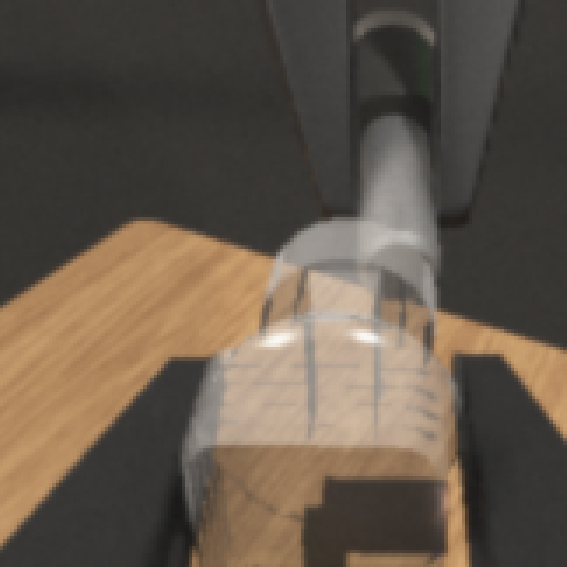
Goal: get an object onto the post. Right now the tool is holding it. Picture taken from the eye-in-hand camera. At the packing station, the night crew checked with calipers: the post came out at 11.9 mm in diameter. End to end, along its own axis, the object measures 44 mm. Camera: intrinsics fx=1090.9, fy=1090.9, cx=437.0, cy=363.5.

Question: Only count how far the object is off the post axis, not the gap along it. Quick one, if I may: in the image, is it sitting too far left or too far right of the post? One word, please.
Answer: left
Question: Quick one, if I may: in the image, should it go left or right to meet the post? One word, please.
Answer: right
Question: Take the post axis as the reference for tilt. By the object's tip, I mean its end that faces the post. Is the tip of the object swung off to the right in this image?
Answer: Yes.
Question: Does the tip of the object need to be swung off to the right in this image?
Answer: No.
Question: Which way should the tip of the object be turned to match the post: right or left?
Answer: Left
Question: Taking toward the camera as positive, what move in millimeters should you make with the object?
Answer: -11.2 mm
